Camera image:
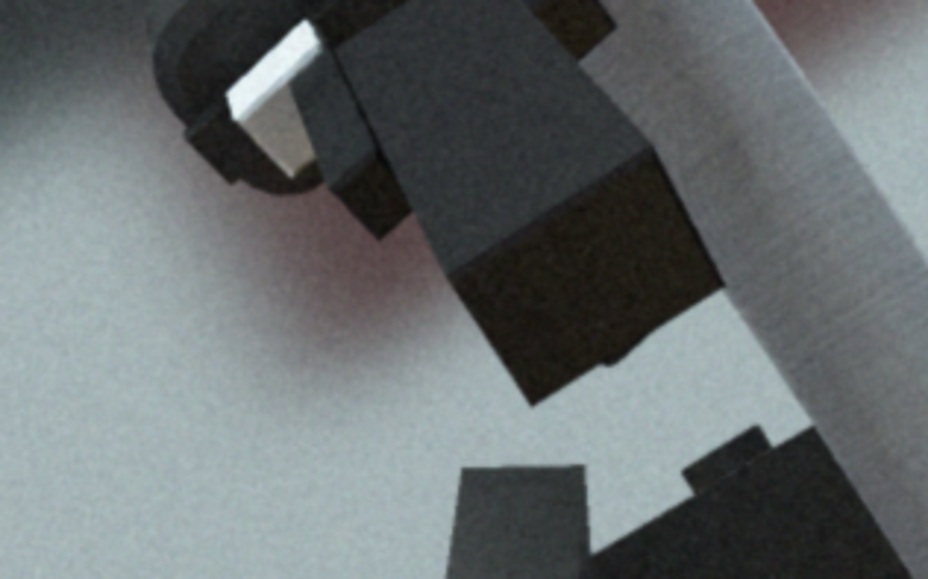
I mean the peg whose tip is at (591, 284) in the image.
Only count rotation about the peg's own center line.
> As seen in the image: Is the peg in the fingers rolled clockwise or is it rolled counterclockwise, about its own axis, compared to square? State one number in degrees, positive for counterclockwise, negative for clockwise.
-10

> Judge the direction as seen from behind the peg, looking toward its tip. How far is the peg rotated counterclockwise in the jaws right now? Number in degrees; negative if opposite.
10

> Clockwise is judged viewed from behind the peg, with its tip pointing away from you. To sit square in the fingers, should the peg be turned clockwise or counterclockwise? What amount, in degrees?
clockwise, 10°
